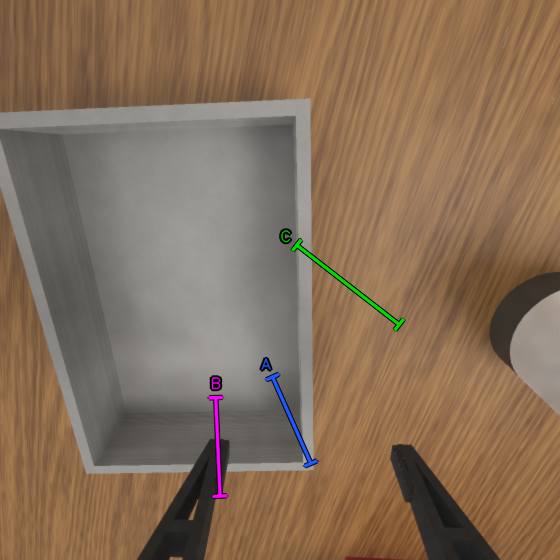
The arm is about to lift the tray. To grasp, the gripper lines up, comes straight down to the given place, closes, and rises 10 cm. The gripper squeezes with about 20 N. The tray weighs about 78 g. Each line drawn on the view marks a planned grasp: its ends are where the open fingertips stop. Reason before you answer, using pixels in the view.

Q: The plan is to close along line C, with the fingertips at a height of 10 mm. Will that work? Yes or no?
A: Open fingertips: (296, 245) and (399, 324)
Way in: a finger hits the tray at (298, 261).
Answer: No
